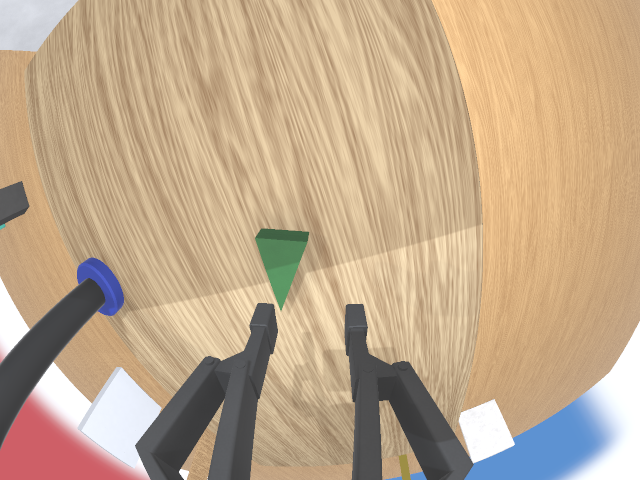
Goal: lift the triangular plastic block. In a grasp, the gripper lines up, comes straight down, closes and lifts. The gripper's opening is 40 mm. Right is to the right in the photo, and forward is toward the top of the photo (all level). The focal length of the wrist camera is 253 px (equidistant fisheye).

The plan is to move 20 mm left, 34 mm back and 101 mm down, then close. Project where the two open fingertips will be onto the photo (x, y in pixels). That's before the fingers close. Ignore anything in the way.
[277, 277] and [317, 278]

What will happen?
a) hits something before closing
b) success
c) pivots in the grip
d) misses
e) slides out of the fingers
a

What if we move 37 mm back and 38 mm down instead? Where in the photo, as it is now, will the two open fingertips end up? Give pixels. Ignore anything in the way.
[288, 323] and [339, 323]

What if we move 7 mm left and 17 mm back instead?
[267, 337] and [331, 339]
